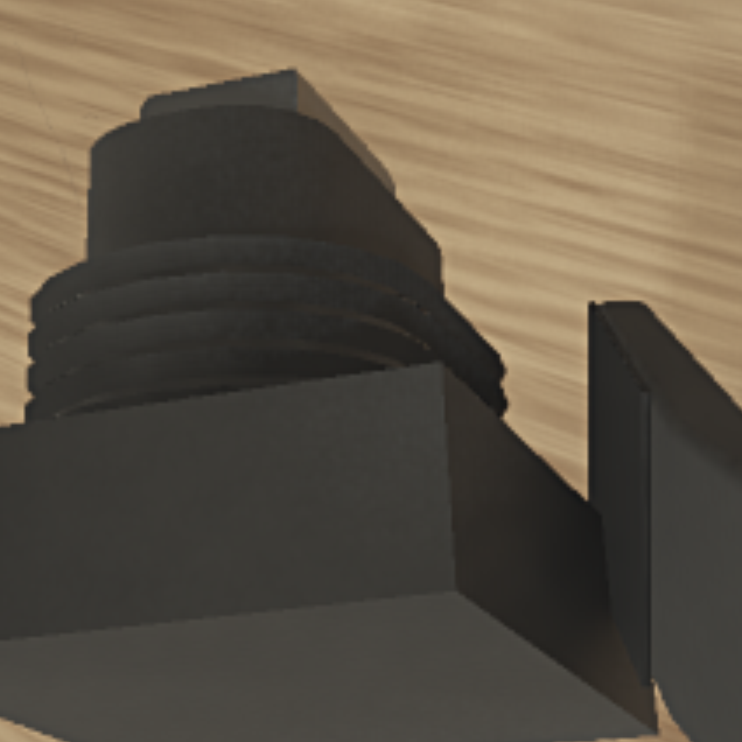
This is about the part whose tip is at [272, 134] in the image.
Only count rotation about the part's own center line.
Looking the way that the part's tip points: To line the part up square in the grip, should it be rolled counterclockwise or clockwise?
clockwise
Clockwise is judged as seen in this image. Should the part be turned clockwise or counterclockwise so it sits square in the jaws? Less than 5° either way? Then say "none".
clockwise
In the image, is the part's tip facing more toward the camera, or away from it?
away
